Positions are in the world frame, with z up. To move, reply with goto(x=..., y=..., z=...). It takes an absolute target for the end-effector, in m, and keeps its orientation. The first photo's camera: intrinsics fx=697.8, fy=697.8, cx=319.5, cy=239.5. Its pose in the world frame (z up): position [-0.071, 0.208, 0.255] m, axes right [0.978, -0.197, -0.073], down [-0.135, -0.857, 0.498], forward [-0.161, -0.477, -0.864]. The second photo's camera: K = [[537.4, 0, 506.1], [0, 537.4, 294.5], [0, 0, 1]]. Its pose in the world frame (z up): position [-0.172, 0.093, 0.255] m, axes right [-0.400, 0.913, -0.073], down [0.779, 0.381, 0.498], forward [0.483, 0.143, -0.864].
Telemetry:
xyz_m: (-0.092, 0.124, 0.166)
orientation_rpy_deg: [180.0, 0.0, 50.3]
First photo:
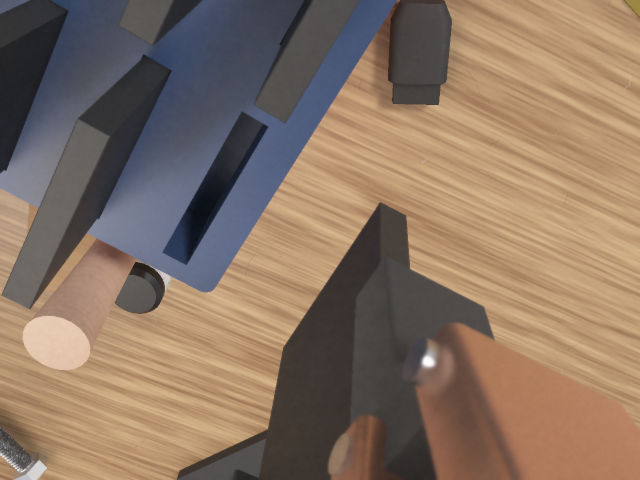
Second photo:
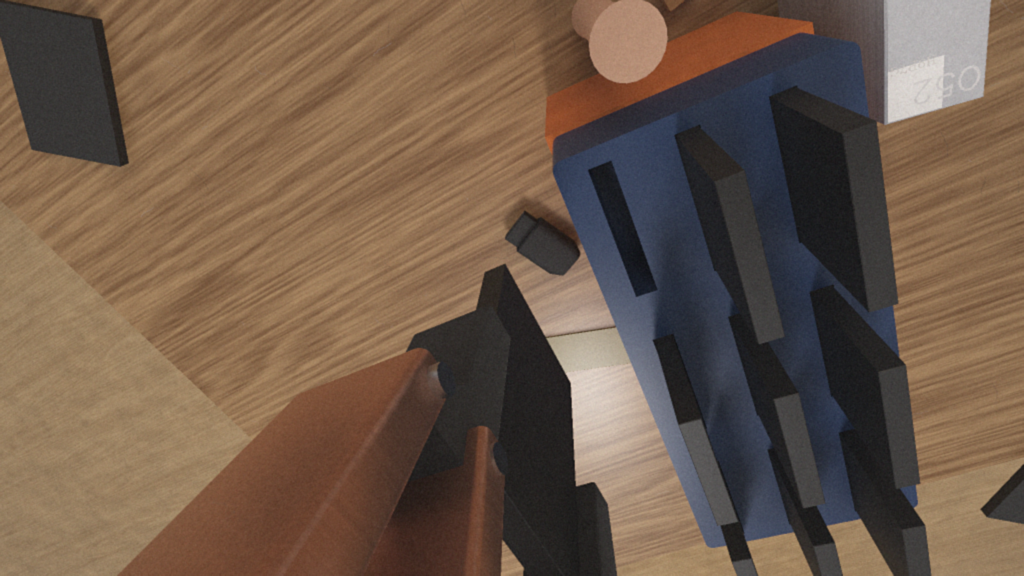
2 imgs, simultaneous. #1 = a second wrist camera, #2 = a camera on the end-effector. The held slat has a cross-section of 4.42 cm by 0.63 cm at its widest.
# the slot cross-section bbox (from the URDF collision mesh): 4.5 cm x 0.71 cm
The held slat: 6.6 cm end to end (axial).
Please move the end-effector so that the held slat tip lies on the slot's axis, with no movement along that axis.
goto(x=-0.122, y=0.140, z=0.166)
